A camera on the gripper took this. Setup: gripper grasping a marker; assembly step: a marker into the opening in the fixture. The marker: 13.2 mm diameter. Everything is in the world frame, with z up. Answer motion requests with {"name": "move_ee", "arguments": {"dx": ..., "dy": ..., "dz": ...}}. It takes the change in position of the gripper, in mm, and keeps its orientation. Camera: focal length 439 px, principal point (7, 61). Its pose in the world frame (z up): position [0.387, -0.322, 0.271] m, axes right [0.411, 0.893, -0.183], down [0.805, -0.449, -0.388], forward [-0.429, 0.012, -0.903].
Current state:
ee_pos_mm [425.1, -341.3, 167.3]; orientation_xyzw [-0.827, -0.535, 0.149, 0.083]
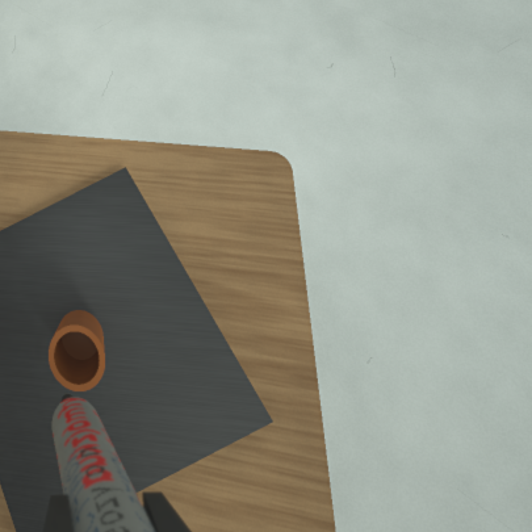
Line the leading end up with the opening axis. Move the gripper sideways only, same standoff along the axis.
{"name": "move_ee", "arguments": {"dx": -2.7, "dy": 3.8, "dz": 0.0}}
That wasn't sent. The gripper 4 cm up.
{"name": "move_ee", "arguments": {"dx": 0.0, "dy": 0.0, "dz": 40.0}}
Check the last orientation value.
[-0.827, -0.535, 0.149, 0.083]
